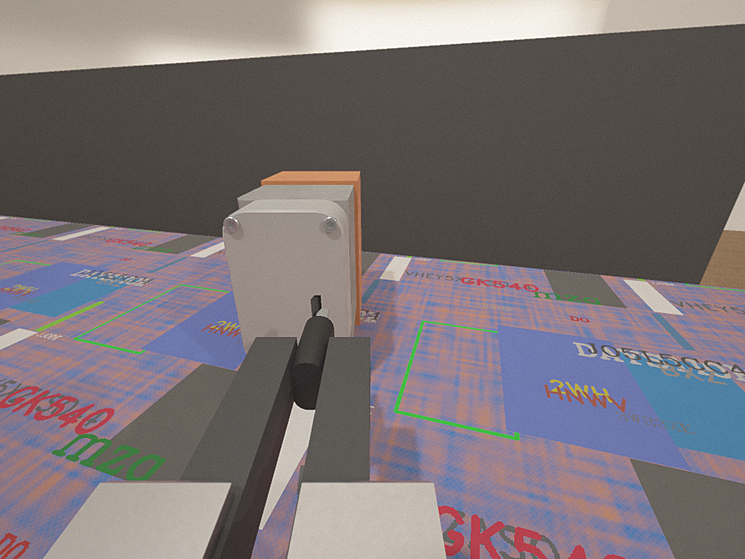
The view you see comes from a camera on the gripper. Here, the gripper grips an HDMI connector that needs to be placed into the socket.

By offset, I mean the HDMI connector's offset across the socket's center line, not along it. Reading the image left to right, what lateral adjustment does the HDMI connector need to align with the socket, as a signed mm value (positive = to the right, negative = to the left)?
-4.6 mm

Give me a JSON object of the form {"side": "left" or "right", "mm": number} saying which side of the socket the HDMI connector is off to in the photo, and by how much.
{"side": "right", "mm": 4.6}

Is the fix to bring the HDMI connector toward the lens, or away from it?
Away from the lens, 9.6 mm.
